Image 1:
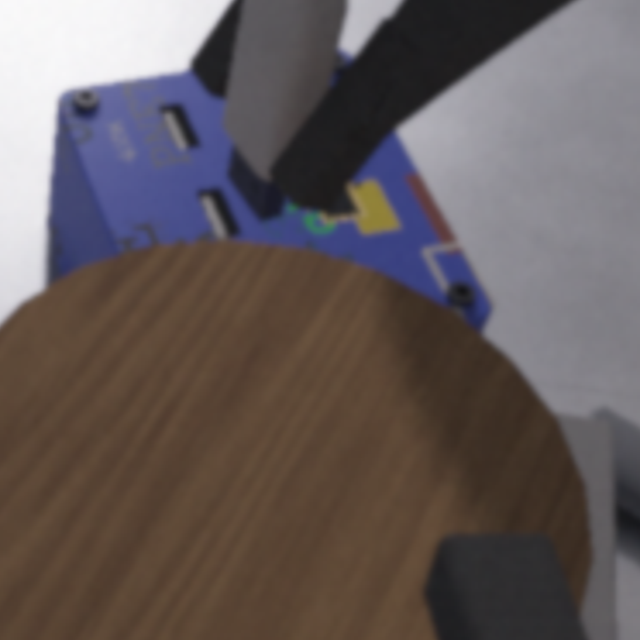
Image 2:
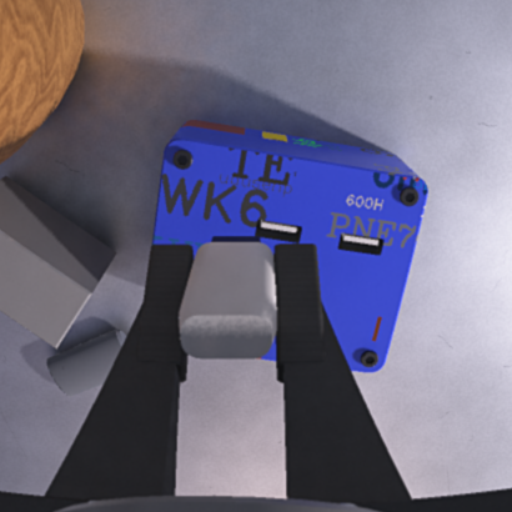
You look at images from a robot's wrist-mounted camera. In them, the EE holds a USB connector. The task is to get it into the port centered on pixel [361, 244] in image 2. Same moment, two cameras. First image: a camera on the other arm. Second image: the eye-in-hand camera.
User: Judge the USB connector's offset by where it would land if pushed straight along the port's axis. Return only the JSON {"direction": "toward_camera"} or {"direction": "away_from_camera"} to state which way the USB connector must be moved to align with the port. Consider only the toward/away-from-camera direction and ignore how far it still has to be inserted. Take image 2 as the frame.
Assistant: {"direction": "away_from_camera"}
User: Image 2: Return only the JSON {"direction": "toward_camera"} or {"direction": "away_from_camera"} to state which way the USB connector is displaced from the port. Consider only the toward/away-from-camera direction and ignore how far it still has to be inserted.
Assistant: {"direction": "toward_camera"}
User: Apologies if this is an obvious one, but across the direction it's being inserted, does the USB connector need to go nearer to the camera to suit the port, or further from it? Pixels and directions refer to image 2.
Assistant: further
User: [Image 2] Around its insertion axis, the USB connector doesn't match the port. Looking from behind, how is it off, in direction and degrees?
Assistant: Counter-clockwise by 10°
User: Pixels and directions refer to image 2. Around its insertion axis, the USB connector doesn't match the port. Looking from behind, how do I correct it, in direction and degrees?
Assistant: Clockwise by 10°
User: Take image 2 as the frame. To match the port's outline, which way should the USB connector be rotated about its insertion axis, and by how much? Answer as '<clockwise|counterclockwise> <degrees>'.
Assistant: clockwise 10
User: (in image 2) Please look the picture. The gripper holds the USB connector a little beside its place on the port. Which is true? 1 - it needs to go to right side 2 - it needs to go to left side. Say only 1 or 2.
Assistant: 1
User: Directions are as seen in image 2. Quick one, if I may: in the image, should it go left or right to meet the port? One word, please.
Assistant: right
